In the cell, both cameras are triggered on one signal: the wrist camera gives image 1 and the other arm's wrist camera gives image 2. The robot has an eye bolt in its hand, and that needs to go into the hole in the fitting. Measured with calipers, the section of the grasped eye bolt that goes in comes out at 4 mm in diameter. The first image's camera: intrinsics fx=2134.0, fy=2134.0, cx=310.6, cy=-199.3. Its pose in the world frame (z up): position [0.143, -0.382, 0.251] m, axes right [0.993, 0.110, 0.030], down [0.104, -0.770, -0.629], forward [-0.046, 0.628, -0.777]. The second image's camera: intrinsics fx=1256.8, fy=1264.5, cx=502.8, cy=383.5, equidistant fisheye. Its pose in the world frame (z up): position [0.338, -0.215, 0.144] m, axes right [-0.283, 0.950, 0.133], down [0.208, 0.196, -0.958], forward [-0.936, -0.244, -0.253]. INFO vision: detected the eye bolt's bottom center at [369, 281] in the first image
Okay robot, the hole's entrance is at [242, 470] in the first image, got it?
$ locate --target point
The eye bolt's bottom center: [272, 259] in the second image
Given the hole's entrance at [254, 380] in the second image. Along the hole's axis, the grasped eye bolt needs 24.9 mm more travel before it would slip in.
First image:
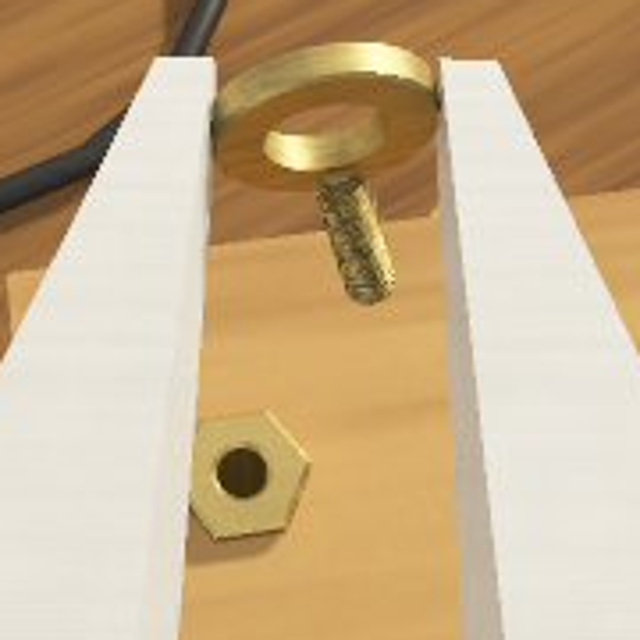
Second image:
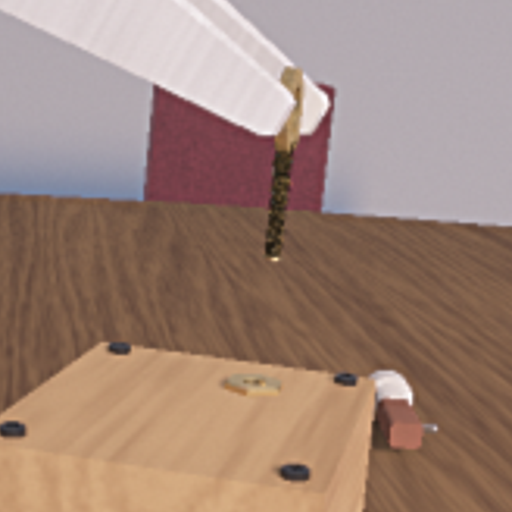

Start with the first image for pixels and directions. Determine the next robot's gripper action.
Swing the eye bolt's rear end 9 deg right and 4 deg away from the camera, pivoting on its bottom. Shift the eye bolt 9.0 mm left and 5.3 mm toward the camera. Then push it straight in.
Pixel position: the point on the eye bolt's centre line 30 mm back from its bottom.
[316, 91]
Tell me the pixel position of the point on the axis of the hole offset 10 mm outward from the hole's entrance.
[242, 421]
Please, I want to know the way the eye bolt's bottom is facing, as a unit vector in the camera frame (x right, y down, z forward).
[0.13, 0.58, 0.80]
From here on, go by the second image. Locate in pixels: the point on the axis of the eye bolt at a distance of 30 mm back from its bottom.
[291, 86]
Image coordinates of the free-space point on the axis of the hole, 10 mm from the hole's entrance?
[258, 328]
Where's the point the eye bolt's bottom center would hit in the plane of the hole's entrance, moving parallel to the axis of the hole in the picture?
[260, 397]
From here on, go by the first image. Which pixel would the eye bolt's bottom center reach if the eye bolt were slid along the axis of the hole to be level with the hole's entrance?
[354, 416]
